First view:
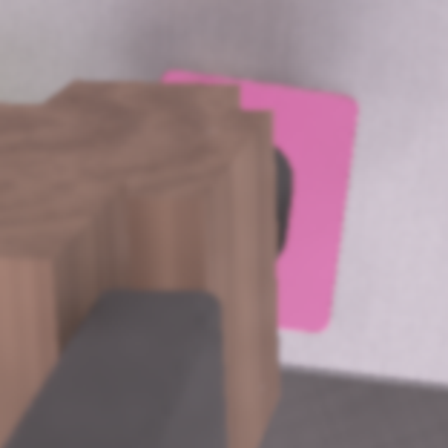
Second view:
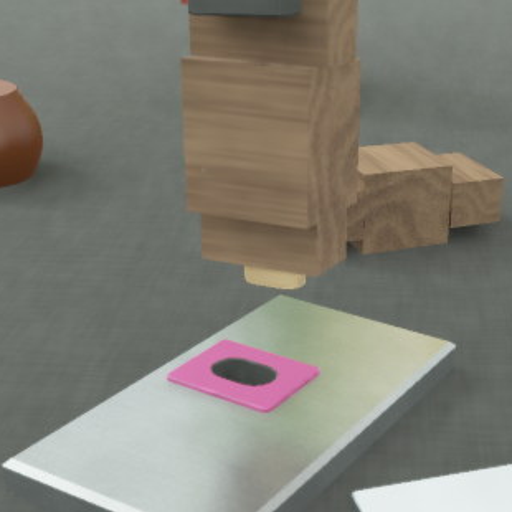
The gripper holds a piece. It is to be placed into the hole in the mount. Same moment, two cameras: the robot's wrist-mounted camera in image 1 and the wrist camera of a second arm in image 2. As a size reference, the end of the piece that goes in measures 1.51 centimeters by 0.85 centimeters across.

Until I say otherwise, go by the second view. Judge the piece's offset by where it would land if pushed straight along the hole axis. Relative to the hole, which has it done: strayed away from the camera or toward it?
away
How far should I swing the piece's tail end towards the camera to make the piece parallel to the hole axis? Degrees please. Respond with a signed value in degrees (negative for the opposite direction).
+6
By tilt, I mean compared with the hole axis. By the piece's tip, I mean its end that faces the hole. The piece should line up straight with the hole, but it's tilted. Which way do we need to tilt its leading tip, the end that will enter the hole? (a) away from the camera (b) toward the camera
a
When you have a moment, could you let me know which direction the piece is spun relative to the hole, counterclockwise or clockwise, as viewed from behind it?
Counterclockwise
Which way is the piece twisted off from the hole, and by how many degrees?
Counterclockwise, 8°
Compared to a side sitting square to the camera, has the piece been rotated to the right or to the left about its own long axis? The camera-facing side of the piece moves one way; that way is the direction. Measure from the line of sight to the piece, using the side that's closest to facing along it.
Left
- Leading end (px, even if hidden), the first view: (175, 202)
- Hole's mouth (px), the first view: (245, 206)
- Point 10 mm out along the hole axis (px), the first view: (238, 227)
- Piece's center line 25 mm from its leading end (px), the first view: (117, 272)
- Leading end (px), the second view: (275, 281)
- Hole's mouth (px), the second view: (244, 371)
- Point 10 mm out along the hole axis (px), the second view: (242, 335)
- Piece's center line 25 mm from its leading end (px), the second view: (274, 178)
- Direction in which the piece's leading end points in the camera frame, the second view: [-0.05, 0.91, 0.40]
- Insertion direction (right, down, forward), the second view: [-0.05, 0.87, 0.49]
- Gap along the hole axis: 23 mm
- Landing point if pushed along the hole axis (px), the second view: (276, 366)
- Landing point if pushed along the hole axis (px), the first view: (199, 156)
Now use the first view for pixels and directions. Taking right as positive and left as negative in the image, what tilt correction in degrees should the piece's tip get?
-5°
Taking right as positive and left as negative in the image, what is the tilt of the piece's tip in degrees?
5°
